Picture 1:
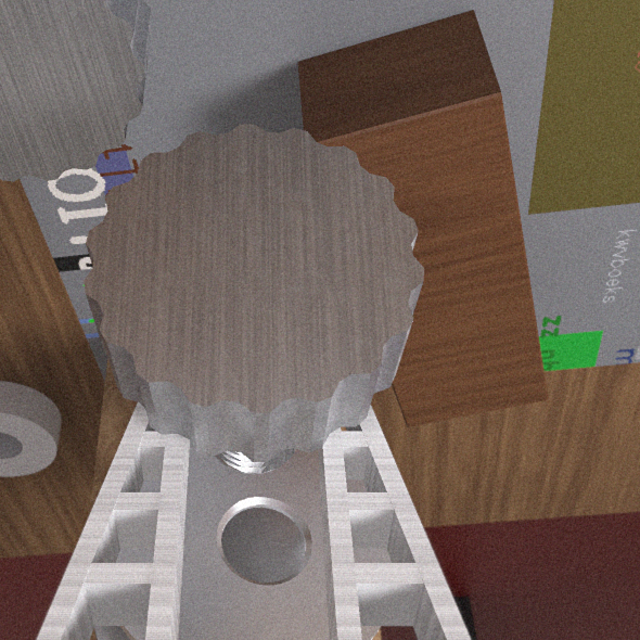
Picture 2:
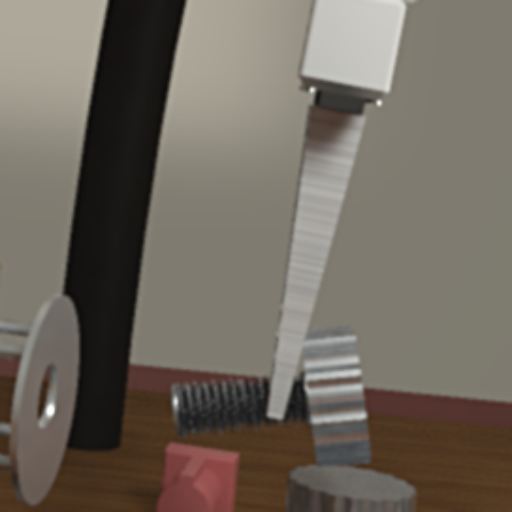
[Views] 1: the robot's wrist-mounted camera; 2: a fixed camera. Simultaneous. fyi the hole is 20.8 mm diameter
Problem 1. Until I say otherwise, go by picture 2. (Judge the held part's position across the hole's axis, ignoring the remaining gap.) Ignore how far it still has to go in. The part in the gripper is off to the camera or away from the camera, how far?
Away from the camera, 8.7 mm.
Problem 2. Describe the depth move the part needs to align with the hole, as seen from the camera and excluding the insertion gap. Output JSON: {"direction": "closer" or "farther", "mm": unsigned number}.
{"direction": "closer", "mm": 8.7}
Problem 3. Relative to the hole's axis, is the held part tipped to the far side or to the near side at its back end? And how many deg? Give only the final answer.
5.0 degrees to the far side
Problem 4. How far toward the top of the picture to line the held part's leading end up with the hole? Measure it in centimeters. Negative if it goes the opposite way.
-0.17
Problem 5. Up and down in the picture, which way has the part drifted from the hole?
Up
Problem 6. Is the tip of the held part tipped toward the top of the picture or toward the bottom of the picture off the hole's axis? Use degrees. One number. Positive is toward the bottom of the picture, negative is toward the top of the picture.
14.2
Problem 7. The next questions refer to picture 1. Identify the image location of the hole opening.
(264, 539)
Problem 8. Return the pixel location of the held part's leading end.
(253, 430)
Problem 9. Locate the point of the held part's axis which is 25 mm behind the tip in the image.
(253, 378)
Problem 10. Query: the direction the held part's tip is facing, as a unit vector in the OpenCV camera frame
[0.00, 0.48, 0.88]
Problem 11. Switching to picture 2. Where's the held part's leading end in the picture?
(175, 410)
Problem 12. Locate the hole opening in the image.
(47, 395)
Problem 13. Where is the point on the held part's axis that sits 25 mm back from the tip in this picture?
(245, 404)
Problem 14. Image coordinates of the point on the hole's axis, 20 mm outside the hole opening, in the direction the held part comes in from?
(101, 404)
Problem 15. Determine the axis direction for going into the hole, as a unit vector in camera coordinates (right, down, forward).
[-0.96, -0.10, 0.27]
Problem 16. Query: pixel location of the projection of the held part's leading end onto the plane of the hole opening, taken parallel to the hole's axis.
(54, 391)
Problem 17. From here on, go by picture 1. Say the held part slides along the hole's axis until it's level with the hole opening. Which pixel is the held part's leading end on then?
(228, 536)
